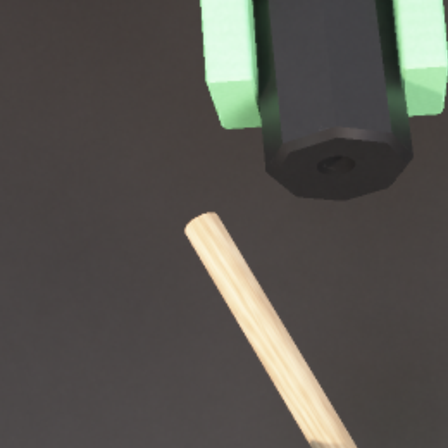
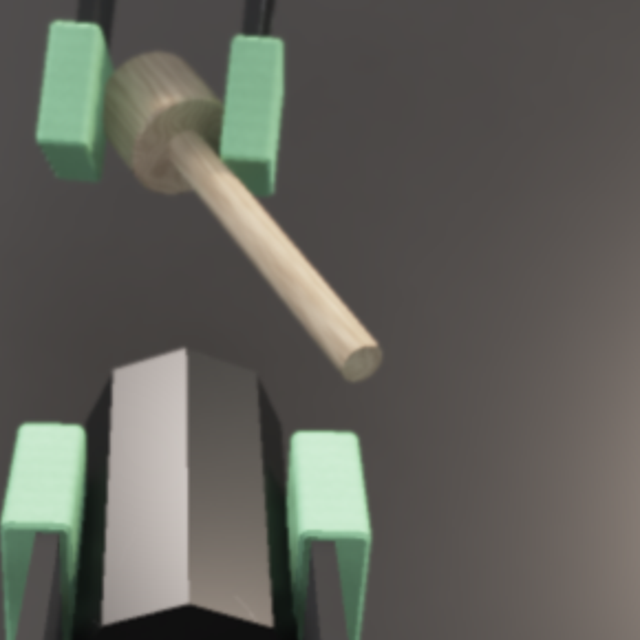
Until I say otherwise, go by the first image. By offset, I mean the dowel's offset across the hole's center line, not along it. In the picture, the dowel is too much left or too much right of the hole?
Too much left
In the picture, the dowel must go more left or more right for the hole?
More right
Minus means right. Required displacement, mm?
-22.3 mm
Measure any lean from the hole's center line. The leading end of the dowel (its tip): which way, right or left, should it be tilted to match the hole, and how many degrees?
Right, 24°
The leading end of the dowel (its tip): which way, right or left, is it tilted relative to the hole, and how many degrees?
Left, 24°
